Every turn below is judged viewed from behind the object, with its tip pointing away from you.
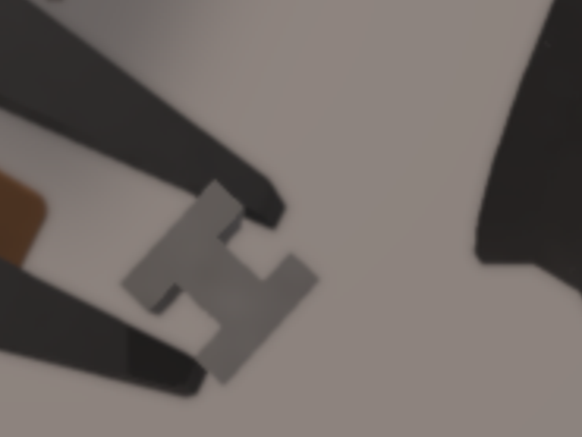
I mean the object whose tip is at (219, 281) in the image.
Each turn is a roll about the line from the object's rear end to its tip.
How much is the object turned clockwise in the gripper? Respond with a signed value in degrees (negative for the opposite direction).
-16
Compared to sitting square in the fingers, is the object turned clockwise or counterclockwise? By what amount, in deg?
16° counterclockwise
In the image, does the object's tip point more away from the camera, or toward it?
toward
